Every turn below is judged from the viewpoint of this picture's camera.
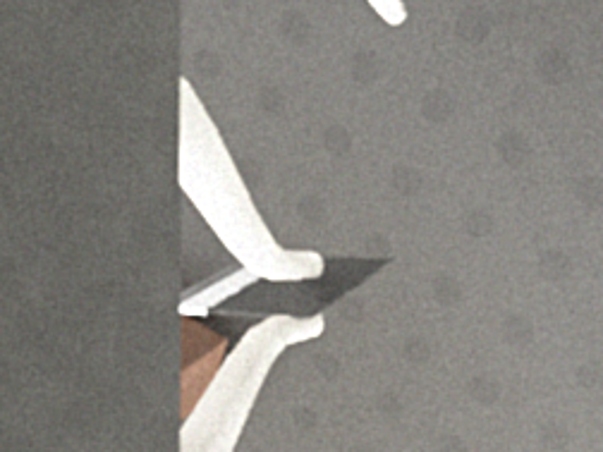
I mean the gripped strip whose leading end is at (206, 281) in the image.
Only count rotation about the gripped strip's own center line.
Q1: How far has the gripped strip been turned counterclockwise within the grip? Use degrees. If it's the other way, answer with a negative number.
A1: 20
